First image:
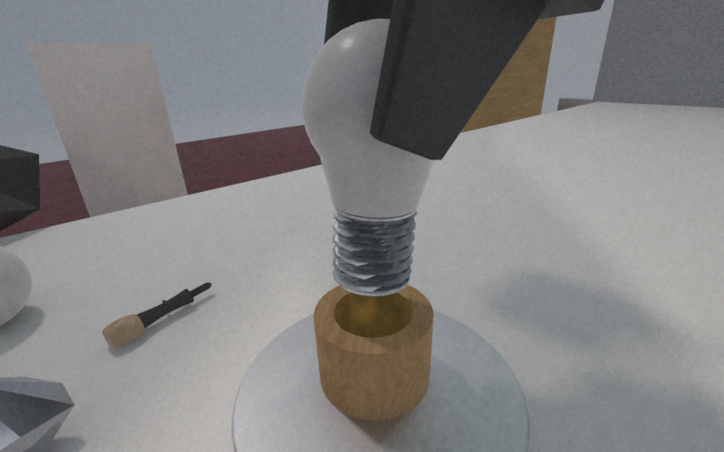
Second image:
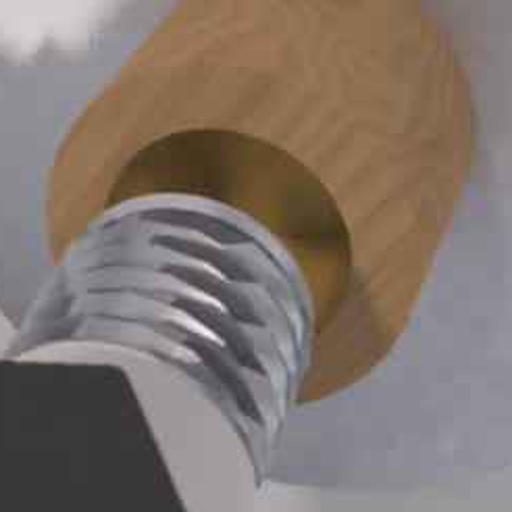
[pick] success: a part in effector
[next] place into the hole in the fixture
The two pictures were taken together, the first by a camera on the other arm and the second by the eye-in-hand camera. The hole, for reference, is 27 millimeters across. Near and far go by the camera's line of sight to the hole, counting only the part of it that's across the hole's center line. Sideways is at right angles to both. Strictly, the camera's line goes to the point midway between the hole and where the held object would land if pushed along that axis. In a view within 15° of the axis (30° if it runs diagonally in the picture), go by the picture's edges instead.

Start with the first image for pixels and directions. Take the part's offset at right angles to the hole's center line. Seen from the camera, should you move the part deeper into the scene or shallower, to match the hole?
Shallower
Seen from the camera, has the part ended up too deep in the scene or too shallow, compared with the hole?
Too deep
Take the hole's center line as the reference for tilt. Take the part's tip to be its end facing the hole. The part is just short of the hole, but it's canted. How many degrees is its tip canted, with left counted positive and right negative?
+4°
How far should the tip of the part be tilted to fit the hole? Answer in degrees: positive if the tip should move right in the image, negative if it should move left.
+4°
